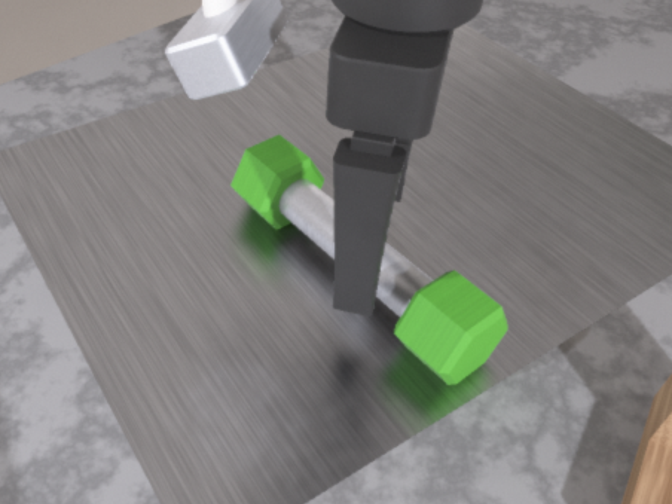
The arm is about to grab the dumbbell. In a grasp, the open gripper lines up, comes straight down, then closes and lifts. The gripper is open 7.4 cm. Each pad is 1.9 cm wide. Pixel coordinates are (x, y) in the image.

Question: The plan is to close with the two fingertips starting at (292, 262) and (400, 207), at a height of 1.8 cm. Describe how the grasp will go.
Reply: It's held firmly, and lifts cleanly.
